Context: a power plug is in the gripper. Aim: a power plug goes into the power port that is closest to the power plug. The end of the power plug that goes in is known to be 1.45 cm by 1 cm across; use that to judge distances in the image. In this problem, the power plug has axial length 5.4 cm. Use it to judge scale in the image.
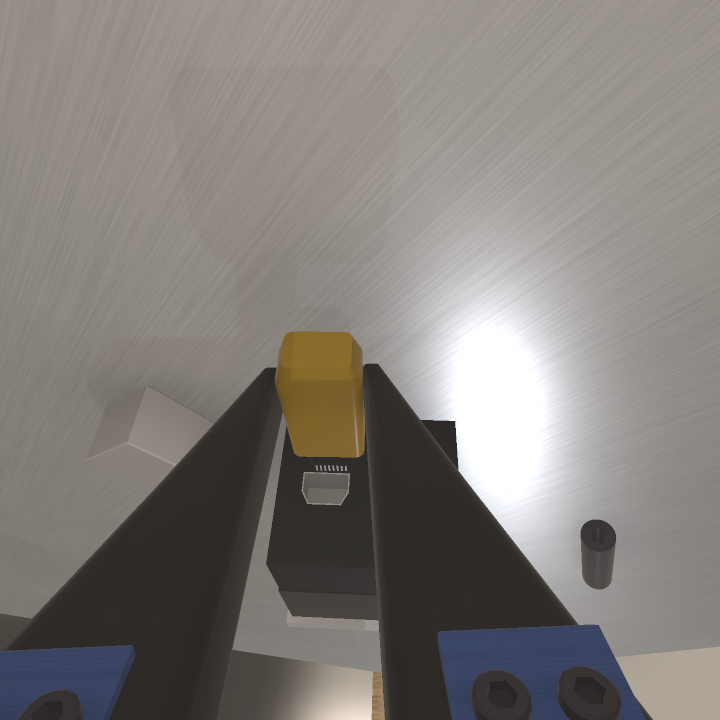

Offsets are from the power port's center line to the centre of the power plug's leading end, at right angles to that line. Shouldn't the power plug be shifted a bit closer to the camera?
Yes

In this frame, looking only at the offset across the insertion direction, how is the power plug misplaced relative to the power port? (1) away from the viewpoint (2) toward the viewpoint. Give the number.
1

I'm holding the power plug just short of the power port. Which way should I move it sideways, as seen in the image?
Left.
